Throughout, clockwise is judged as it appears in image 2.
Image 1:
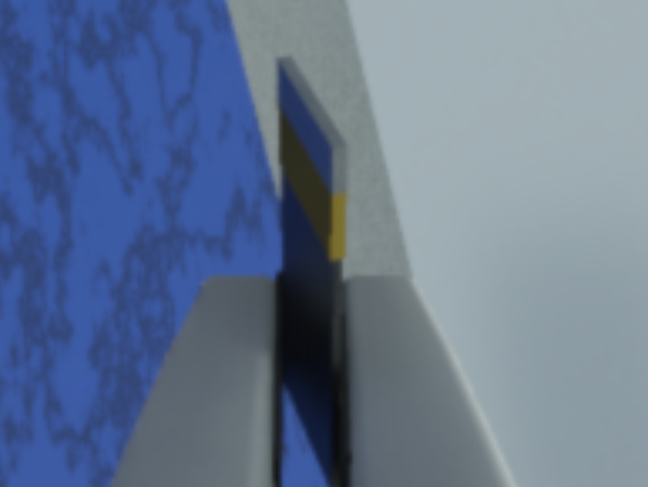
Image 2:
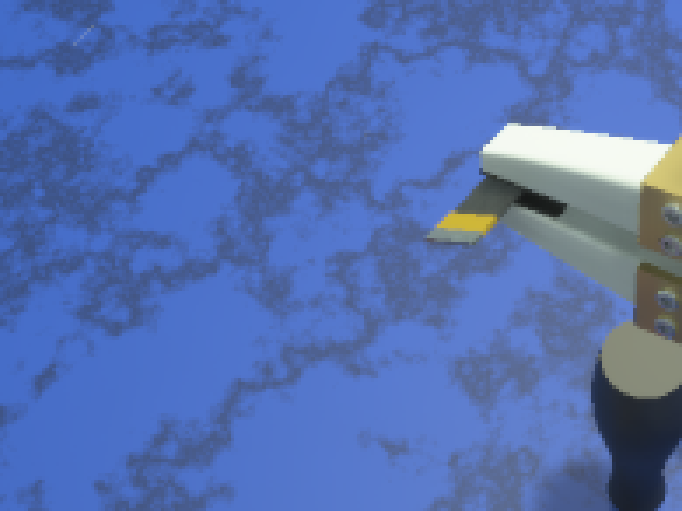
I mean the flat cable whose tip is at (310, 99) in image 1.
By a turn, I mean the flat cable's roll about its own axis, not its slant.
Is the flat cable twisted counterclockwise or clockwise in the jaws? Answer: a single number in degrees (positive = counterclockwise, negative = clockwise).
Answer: 18

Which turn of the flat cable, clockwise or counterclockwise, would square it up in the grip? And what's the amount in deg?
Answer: 18° clockwise
